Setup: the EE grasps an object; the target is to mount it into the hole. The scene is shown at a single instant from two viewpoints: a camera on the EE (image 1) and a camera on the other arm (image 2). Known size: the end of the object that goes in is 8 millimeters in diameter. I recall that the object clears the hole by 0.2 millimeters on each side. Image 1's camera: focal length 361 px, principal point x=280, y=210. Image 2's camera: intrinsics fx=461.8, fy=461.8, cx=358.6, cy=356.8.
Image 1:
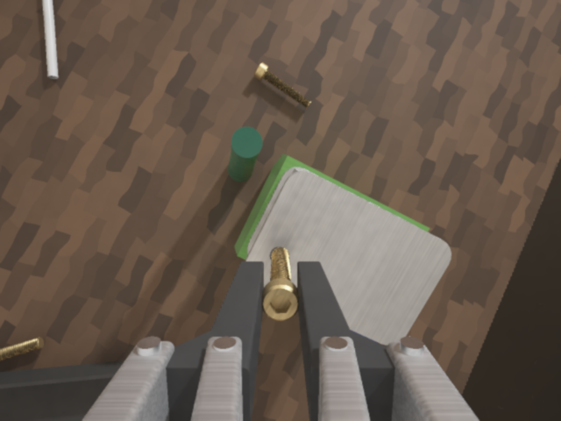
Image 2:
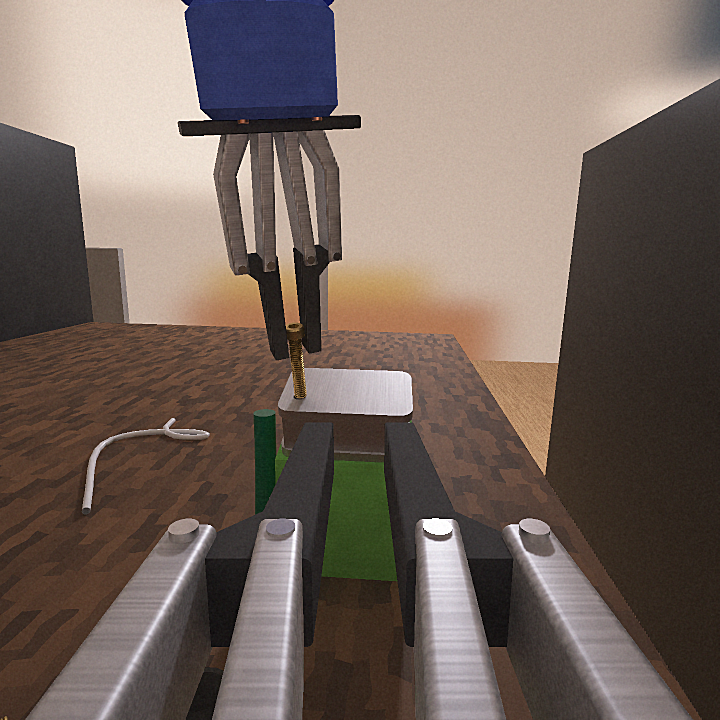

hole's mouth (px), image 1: x=278, y=255
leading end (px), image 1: x=280, y=255
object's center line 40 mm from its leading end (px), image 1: x=280, y=292
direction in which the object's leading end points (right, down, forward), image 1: [0.00, -0.19, 0.98]
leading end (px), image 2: x=300, y=395
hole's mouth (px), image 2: x=299, y=396
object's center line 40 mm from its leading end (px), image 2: x=294, y=339
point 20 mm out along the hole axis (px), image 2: x=297, y=368
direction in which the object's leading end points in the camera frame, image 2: [0.03, 0.88, 0.47]
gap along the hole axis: 0.3 mm
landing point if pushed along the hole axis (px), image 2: x=300, y=395
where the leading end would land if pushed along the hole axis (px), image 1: x=280, y=254
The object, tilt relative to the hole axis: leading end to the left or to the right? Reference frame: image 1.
right
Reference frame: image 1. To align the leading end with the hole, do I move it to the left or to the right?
left
